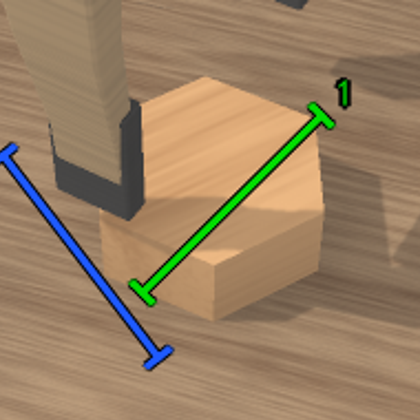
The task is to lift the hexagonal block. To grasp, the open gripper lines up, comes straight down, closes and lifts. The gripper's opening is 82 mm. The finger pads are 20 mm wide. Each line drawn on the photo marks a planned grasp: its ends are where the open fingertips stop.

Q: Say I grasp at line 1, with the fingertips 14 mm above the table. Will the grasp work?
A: Yes
